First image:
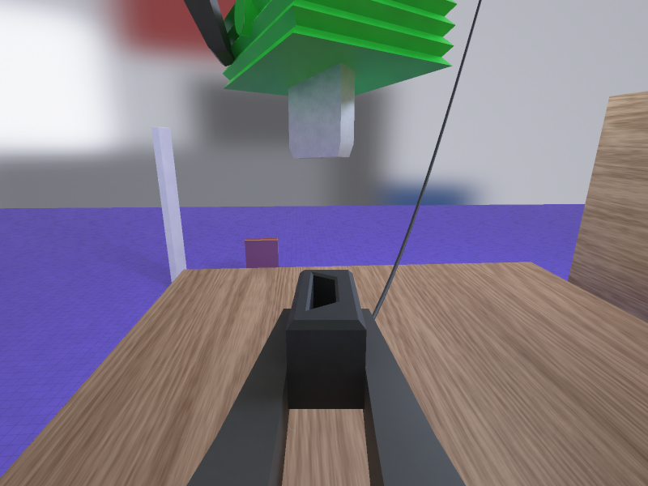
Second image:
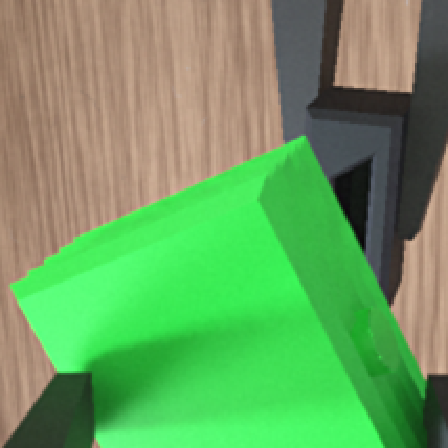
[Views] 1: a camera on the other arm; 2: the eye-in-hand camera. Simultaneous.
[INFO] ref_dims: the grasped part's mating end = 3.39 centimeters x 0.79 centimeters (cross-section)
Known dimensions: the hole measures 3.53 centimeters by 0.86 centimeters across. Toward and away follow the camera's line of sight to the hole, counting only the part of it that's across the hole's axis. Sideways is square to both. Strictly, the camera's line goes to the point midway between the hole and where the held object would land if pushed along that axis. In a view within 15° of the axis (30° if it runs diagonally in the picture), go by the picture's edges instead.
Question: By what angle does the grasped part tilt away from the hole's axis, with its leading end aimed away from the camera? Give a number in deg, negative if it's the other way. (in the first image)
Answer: 0
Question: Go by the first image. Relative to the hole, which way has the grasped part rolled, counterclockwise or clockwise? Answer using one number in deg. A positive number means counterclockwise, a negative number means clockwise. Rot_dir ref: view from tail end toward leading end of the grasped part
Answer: 30
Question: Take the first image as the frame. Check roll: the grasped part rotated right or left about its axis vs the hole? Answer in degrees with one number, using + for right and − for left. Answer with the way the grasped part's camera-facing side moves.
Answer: 30
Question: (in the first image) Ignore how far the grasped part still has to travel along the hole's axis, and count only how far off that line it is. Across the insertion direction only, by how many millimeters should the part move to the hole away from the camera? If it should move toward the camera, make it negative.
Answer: +4.8 mm
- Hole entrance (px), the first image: x=323, y=288
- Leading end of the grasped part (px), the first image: x=322, y=157
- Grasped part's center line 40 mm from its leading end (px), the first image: x=322, y=15
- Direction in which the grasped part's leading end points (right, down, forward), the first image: [0.00, 0.98, 0.22]
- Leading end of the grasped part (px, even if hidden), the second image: x=300, y=288
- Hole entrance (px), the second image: x=348, y=228
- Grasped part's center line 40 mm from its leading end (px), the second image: x=229, y=400
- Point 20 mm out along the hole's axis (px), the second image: x=329, y=260
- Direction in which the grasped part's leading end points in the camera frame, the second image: [0.29, -0.31, 0.91]
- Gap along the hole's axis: 0.0453 m
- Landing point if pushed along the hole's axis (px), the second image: x=350, y=209
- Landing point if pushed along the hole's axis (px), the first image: x=322, y=292
